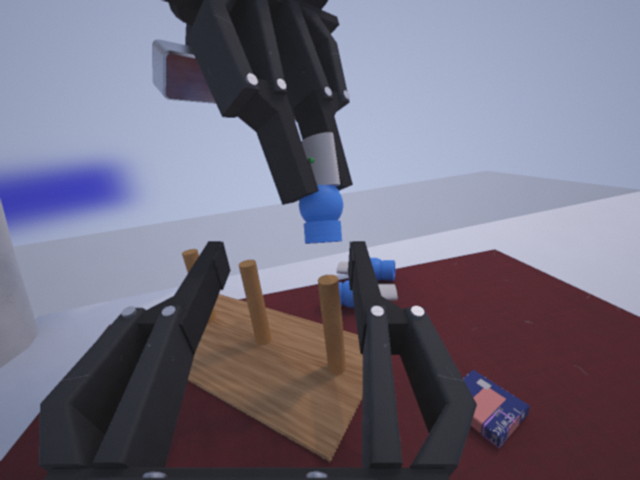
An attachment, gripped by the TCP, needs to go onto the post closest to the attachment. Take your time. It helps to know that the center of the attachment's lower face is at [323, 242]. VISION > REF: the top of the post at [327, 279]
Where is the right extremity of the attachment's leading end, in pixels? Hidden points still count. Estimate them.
[342, 241]

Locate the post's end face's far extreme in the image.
[327, 274]

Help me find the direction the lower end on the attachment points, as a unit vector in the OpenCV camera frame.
[0.07, 1.00, -0.01]

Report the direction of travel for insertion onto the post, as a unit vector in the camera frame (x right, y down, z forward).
[0.10, 0.93, 0.36]

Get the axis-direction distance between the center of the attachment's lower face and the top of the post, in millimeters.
21.6

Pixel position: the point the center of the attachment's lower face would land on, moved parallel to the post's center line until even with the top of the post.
[327, 279]

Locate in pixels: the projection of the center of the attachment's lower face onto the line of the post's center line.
[324, 242]

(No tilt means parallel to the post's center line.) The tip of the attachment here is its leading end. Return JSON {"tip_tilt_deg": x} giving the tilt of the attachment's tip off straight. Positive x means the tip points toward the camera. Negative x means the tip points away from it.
{"tip_tilt_deg": 22}

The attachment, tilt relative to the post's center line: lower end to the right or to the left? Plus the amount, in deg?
2° left

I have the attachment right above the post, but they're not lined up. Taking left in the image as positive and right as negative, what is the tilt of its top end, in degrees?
-2°
